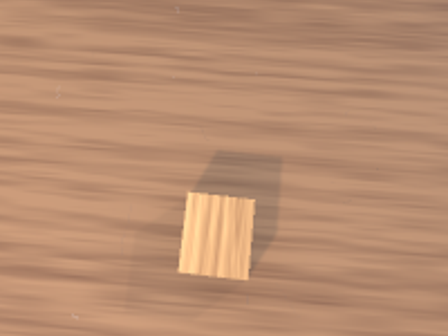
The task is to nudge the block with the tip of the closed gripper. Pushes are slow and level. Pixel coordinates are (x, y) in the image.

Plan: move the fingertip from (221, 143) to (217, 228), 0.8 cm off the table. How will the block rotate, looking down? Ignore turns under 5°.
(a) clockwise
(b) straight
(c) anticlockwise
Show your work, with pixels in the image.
In the image, it goes mostly down.
The center of mass is at (217, 236).
The push's line passes through the center of mass.
Pushing down, through the center of mass, slides it with almost no turn.
Answer: b
